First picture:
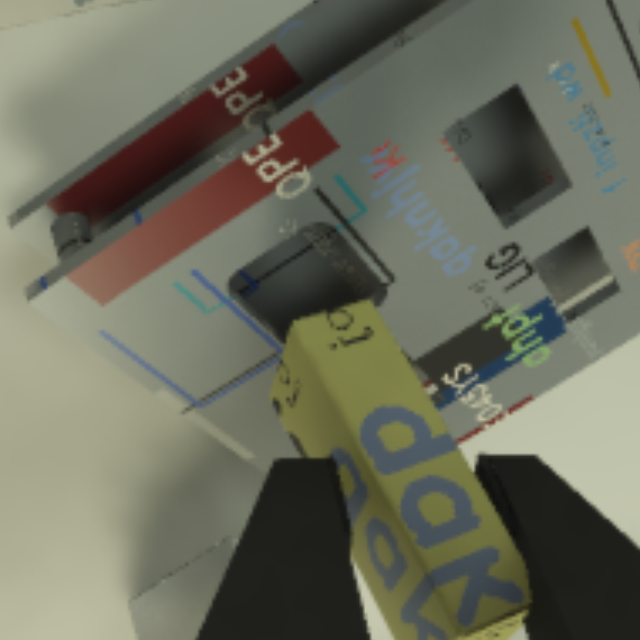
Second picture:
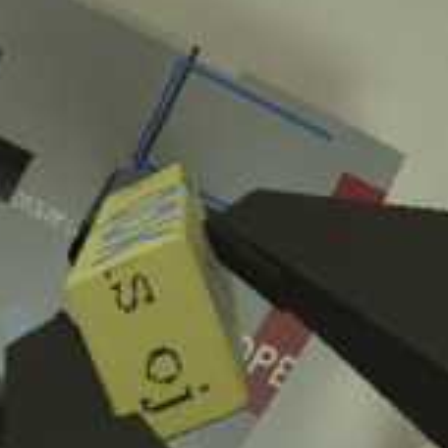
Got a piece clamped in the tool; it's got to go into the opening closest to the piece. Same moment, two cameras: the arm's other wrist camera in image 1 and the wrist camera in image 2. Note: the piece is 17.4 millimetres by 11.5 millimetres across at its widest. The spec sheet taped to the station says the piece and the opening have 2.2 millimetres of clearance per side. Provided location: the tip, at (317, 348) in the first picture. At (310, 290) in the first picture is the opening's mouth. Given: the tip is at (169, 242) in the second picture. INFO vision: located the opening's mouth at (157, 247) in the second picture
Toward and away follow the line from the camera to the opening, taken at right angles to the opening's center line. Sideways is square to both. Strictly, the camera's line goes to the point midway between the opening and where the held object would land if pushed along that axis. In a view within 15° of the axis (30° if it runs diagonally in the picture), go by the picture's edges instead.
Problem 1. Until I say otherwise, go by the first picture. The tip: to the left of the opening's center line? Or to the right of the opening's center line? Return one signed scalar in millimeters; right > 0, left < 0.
-2.1
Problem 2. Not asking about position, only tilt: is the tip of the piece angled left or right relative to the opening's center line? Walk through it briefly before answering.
Tip at (317, 348)
30 mm back along its center line: (429, 550)
If it were straight, that would be at (402, 546)
The difference has a component of 23.1 px right
At about 8.74 px/mm, that's 23.1 / 8.74 = 2.6 mm
Its rear end leans asin(2.6 / 30) = 5° that way, so its tip points left
Answer: left
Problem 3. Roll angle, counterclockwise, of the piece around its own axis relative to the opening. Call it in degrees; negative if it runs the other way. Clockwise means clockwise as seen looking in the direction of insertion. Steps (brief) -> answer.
Across its tip, its midline runs from (280, 359) to (353, 337)
Matched to the opening, that would run from (284, 371) to (351, 324)
So it's rolled about 37° clockwise
Answer: -37
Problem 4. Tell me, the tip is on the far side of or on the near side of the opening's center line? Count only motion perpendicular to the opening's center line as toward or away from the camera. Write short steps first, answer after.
The first picture: tip at (317, 348), opening at (310, 290)
The second picture: tip at (169, 242), opening at (157, 247)
Let g be the gap along the axis, d the offset away from the first picture's camera, and s the offset to the right in the first picture
s ≈ -2.1 mm
In the first picture it looks 7.0 mm out along the axis: 0.78 g + 0.62 d + 0.01 s = 7.0
In the second picture it looks 0.2 mm out along the axis: 0.3 g - 0.91 d + 0.29 s = 0.2
Solving: g = 7.7 mm, d = 1.6 mm
Answer: far side
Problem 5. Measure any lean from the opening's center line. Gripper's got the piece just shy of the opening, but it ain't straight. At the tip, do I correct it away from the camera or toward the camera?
Away
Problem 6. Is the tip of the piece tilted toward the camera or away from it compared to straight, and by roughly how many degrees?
Toward the camera, 9°
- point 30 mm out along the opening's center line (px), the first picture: (393, 478)
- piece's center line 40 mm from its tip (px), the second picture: (158, 337)
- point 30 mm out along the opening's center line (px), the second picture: (198, 318)
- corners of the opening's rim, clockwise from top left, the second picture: (116, 158), (254, 228), (195, 332), (59, 265)
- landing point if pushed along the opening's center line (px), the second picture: (159, 227)
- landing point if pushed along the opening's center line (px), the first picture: (298, 304)
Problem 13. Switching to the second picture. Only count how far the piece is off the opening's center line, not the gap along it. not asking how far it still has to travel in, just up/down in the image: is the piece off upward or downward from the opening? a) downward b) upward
b
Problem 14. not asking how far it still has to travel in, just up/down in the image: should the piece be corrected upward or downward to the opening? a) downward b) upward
a
